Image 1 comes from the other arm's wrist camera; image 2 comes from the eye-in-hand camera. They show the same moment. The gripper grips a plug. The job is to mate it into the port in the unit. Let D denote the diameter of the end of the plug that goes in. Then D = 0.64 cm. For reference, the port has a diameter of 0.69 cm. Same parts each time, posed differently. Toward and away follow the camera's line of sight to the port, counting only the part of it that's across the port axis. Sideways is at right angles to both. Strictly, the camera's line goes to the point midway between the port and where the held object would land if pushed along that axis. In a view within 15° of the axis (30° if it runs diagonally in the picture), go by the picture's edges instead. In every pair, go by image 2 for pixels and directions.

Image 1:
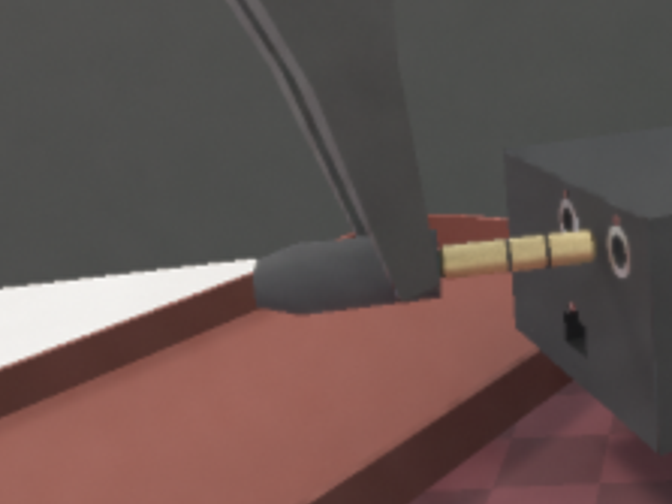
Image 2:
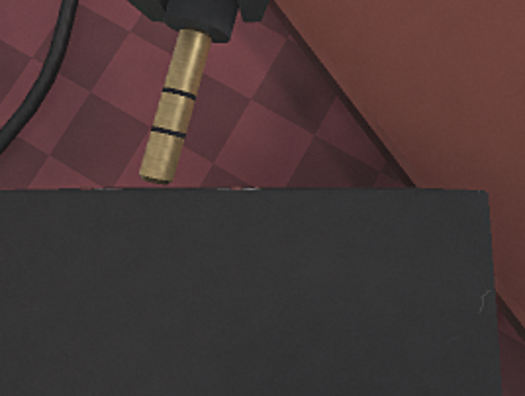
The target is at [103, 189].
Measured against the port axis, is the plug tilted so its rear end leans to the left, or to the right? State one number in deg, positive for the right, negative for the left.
12
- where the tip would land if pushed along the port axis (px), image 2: [154, 189]

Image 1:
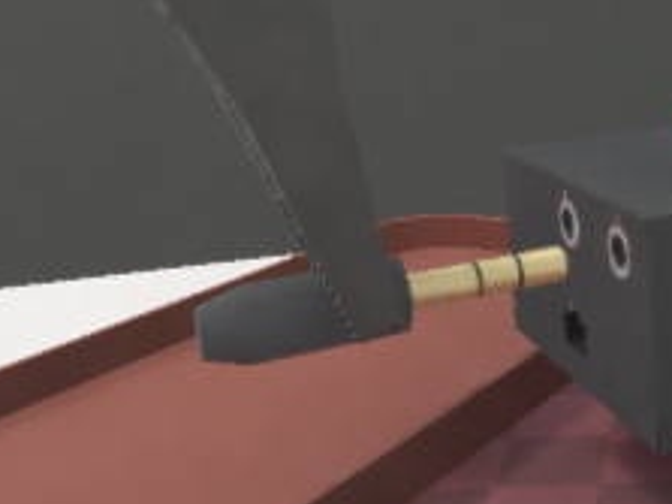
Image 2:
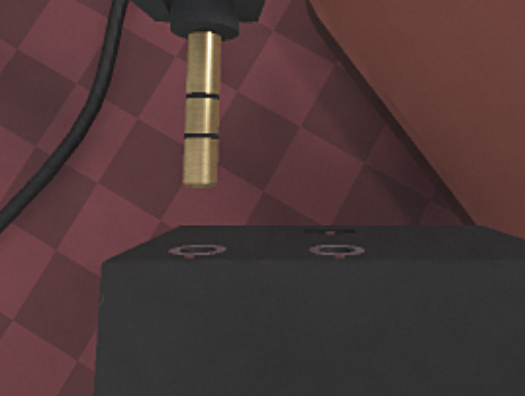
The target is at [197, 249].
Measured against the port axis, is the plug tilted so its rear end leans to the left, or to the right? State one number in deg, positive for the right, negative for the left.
0
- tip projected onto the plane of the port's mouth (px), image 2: [197, 249]

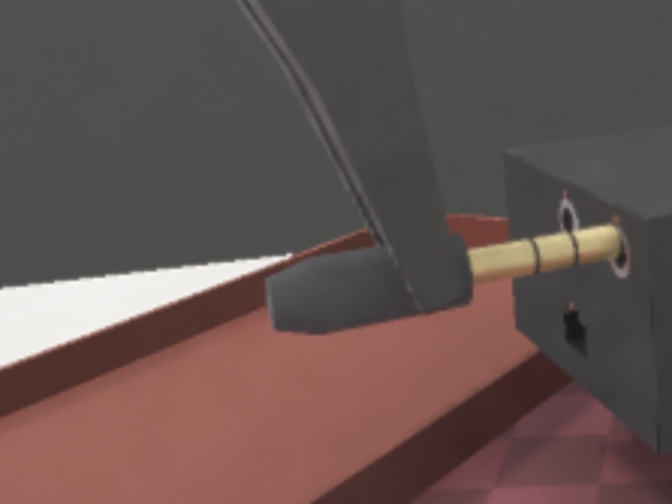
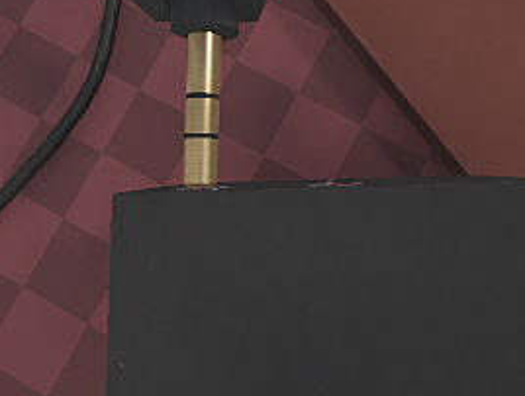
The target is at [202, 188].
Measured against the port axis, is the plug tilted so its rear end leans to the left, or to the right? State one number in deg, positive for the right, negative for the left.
2
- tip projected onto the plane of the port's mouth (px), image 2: [199, 188]

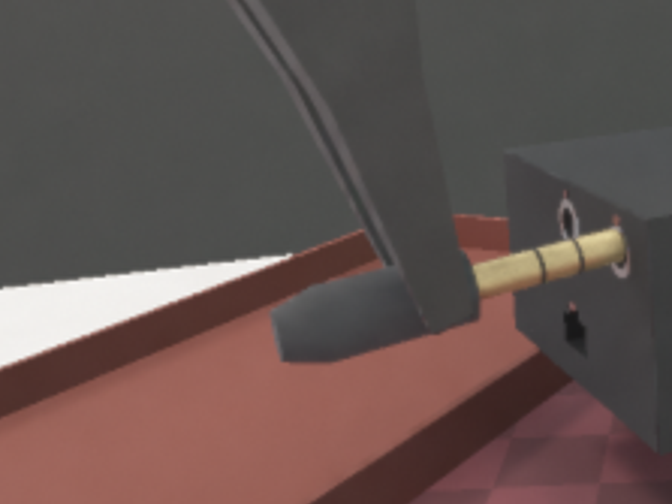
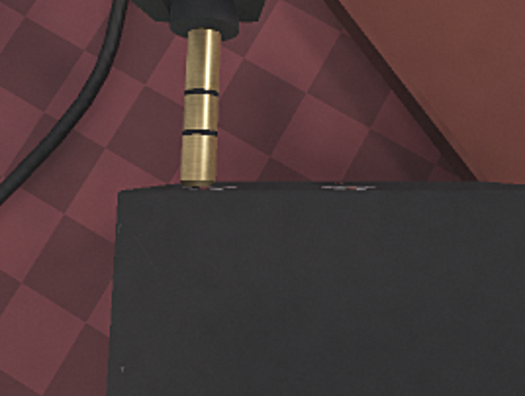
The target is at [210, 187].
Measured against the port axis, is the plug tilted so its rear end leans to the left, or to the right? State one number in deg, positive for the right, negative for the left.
1
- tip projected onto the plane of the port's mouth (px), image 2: [197, 188]

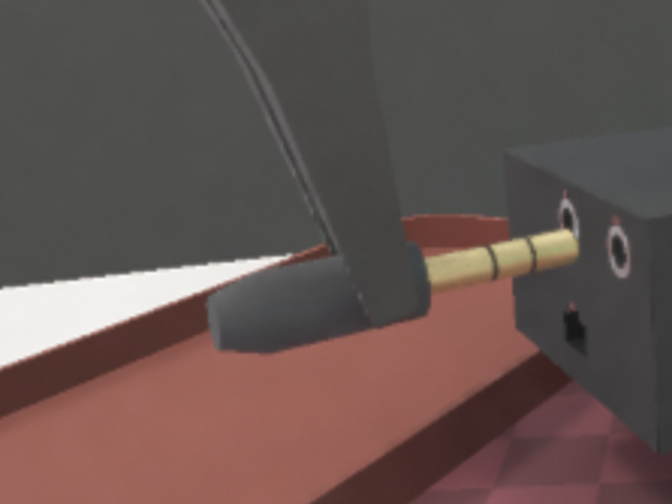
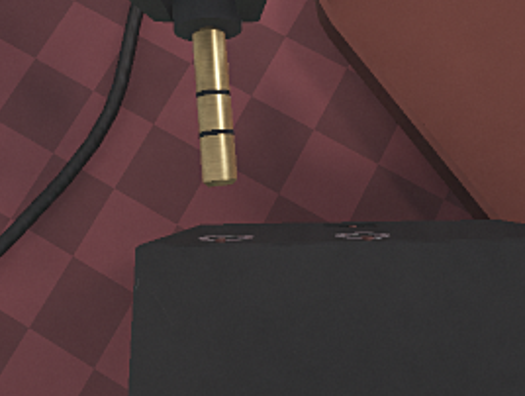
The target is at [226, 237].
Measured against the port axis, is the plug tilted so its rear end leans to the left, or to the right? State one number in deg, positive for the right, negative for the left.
-6
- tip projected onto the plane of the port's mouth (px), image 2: [219, 239]
